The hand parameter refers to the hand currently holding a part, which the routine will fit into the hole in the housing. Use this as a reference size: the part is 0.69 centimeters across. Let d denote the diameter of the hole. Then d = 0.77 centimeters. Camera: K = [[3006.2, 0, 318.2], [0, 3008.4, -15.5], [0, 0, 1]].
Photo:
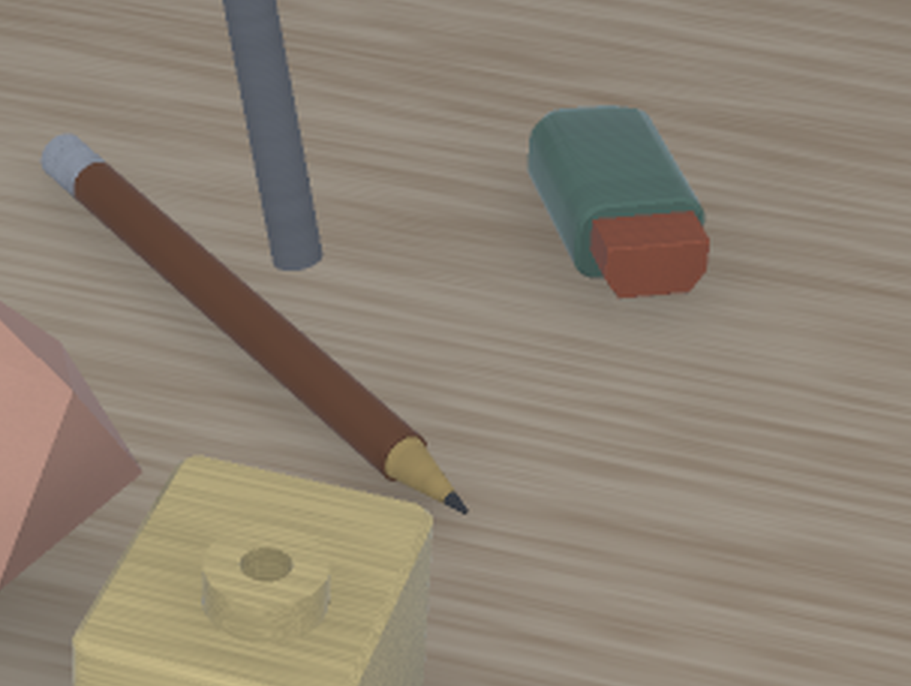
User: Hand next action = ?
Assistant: Tilt the part's back end 11 deg right and 5 deg toward the camera, pivoting on its lower end. Move the part 3.1 mm left and 2.8 mm away from the camera. Then push it straight in.
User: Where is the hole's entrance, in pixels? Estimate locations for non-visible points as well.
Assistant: (266, 564)
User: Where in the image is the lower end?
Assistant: (297, 258)
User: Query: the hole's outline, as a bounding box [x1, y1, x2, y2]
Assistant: [239, 547, 292, 581]
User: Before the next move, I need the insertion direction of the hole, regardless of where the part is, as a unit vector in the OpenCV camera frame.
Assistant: [-0.03, 0.88, 0.47]
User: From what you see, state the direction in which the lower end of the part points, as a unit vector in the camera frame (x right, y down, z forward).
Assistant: [0.16, 0.91, 0.39]
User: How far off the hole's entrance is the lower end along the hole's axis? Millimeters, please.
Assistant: 54.3 mm
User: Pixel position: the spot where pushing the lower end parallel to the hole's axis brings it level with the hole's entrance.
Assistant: (287, 577)
